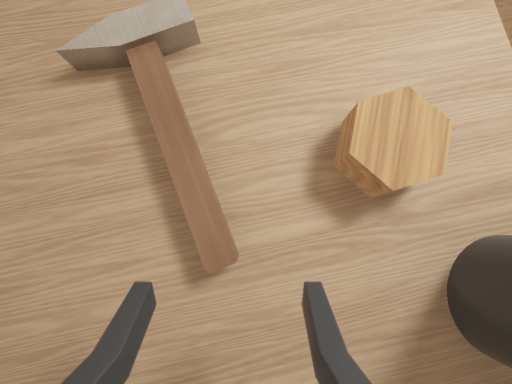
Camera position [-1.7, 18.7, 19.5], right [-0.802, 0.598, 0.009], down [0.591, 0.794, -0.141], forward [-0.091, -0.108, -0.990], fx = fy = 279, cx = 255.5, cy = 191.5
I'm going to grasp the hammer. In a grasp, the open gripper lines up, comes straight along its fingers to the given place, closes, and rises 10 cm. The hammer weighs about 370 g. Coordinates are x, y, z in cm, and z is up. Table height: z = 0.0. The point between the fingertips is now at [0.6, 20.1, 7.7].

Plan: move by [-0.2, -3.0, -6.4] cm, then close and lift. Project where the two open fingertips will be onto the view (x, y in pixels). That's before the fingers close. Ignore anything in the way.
[165, 231] and [259, 231]

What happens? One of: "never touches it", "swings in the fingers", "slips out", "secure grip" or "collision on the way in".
swings in the fingers

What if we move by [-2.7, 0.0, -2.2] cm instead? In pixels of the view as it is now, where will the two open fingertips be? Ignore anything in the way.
[215, 249] and [337, 249]

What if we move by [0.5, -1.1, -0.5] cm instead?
[135, 277] and [276, 277]

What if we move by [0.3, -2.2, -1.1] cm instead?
[131, 251] and [264, 251]

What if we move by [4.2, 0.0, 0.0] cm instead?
[64, 360] and [218, 360]

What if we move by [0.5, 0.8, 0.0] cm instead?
[155, 319] and [305, 319]

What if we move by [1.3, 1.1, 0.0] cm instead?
[142, 336] and [294, 335]
